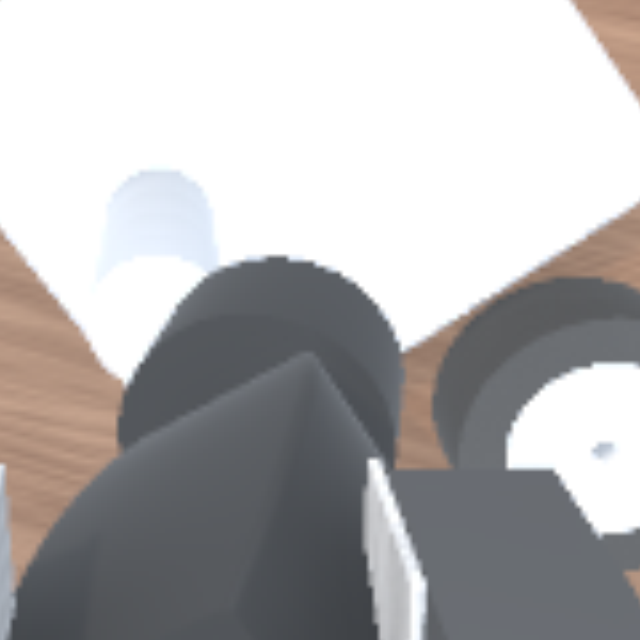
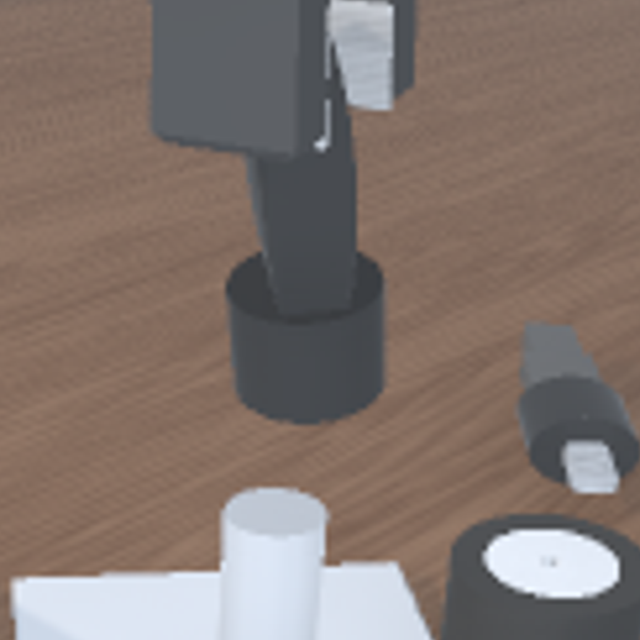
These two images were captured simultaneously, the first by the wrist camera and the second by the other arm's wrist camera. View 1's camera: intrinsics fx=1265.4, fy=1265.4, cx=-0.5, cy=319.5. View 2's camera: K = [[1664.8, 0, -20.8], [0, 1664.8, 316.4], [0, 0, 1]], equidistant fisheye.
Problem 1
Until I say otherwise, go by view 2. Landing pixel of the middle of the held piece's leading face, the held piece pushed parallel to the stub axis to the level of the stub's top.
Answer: (304, 480)
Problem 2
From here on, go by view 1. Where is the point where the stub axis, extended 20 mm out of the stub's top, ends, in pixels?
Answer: (155, 381)
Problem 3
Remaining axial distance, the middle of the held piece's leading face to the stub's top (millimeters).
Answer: 19.4 mm
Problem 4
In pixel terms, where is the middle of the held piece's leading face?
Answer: (278, 371)
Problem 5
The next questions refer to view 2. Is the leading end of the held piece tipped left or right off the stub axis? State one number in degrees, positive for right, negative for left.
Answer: +5.0
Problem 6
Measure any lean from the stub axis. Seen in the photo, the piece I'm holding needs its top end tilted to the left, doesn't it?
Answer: No
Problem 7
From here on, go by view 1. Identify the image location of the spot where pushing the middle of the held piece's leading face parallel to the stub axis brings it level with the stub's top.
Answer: (265, 315)
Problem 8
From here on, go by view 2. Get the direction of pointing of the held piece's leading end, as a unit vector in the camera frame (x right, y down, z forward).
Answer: [0.15, 0.85, 0.51]
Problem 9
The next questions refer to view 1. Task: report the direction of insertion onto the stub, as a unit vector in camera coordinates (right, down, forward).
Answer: [0.12, -0.33, 0.94]
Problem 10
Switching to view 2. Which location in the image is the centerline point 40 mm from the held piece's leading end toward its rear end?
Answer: (298, 175)
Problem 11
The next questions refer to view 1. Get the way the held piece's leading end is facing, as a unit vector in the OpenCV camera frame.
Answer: [0.32, -0.32, 0.89]
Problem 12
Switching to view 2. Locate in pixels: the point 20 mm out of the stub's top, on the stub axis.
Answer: (281, 406)
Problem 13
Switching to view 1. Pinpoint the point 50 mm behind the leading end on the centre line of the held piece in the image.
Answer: (194, 604)
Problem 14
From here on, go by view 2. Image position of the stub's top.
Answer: (275, 511)
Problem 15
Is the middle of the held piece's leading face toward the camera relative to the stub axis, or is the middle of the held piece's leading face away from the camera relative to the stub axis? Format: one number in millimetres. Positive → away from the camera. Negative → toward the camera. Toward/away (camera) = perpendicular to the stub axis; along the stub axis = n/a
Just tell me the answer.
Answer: +12.8
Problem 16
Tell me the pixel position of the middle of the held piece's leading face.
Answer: (309, 380)
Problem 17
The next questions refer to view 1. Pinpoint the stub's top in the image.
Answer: (156, 323)
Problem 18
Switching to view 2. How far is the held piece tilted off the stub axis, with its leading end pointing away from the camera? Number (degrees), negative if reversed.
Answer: +10.7
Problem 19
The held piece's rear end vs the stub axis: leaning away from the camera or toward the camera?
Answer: Toward
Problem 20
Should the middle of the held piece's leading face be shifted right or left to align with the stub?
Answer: Left
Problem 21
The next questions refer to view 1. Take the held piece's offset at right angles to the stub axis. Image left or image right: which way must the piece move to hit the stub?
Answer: Image left
